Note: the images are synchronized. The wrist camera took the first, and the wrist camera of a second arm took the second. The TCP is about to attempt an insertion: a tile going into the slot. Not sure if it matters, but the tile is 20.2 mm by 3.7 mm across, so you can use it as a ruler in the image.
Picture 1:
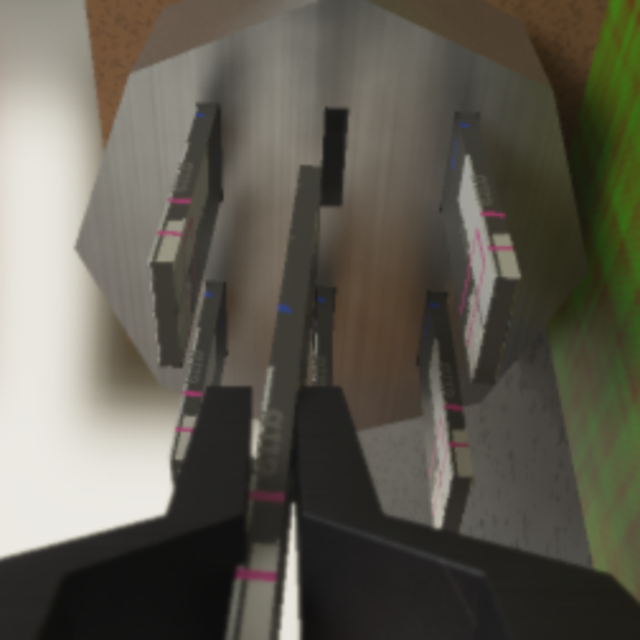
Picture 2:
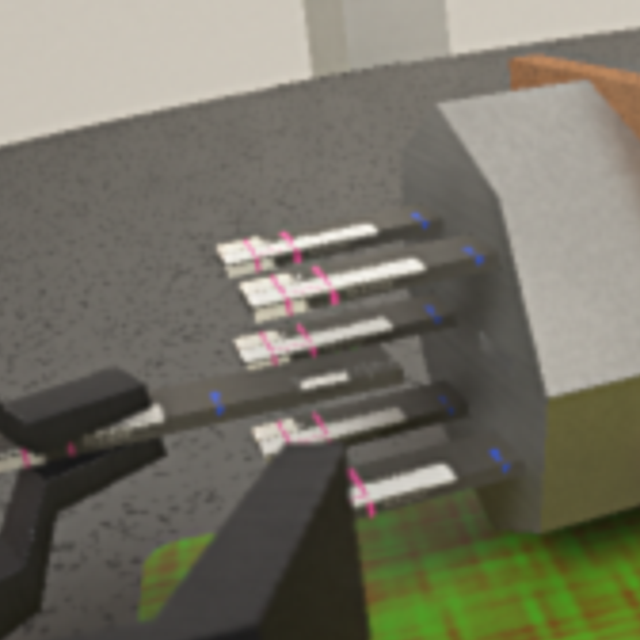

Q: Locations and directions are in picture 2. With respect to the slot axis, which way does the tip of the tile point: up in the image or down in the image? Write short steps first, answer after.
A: Tip at [392, 362]
50 mm back along its center line: [168, 409]
If it were straight, that would be at [170, 416]
The difference has a component of 7.0 px up in the image
At about 4.74 px/mm, that's 7.0 / 4.74 = 1.5 mm
Its back end leans asin(1.5 / 50) = 2° that way, so its tip points down in the image
So: down

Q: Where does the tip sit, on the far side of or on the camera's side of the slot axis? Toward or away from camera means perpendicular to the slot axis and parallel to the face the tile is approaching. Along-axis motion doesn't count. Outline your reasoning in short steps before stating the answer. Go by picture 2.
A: Picture 2: tip at [392, 362], slot at [496, 353]
Picture 1: tip at [309, 218], slot at [333, 159]
Let g be the gap along the axis, d the offset away from picture 2's camera, and s the offset downward in picture 2
s ≈ -3.4 mm
In picture 2 it looks 22.8 mm out along the axis: 0.96 g + 0.28 d = 22.8
In picture 1 it looks 10.0 mm out along the axis: 0.45 g + 0.85 d - 0.28 s = 10.0
Solving: g = 24.4 mm, d = -2.3 mm
So: camera's side

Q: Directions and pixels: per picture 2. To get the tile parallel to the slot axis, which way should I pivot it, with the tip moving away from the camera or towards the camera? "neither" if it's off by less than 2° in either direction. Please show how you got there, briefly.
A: If it were straight, the tile would be seen about 79° from end-on
It's seen about 78° from end-on
Its back end leans 79 - 78 = 1° towards the camera, so its tip points away from the camera
So: neither

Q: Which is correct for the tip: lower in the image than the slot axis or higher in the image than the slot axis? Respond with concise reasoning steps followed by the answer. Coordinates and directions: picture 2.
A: Tip at [392, 362], slot at [496, 353]
Gap along the axis ≈ 24.4 mm
Pushed straight in, it lands at [495, 338]
Its miss has a component of 15.0 px up in the image
Scale that way ≈ 4.43 px/mm
Offset = 15.0 / 4.43 = 3.4 mm
So: higher
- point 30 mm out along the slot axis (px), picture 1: [331, 241]
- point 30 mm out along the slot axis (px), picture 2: [369, 384]
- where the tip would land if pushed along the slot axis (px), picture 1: [313, 153]

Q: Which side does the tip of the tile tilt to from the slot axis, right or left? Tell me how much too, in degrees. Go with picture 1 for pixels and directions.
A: right, 2°

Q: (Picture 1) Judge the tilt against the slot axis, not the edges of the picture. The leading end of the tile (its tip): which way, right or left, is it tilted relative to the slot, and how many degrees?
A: Right, 2°
